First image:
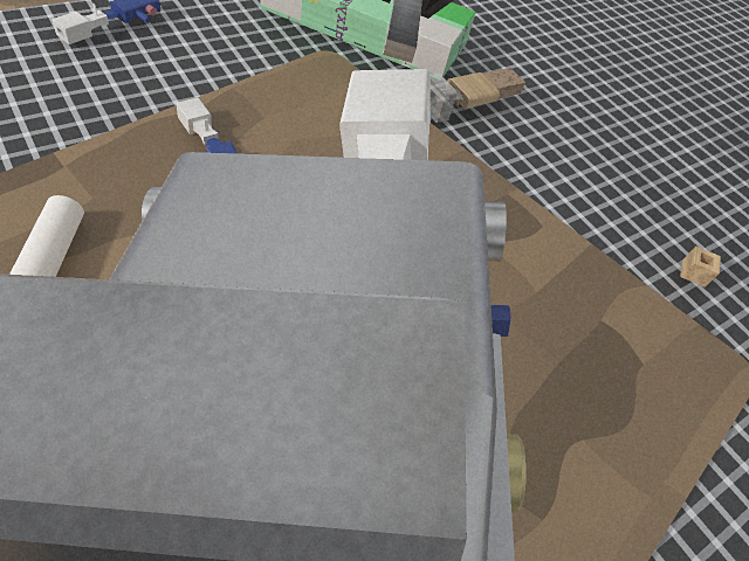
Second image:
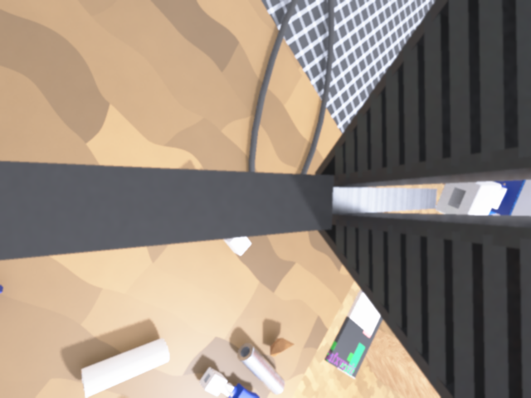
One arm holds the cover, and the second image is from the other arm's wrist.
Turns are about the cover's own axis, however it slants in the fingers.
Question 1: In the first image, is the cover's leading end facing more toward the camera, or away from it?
away
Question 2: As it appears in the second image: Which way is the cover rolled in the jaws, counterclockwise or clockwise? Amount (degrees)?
3° clockwise
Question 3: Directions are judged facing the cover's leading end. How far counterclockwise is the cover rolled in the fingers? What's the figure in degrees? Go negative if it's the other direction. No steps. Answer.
-3
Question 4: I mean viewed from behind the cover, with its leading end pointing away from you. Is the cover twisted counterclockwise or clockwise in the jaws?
counterclockwise
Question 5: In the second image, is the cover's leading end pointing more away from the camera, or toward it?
toward
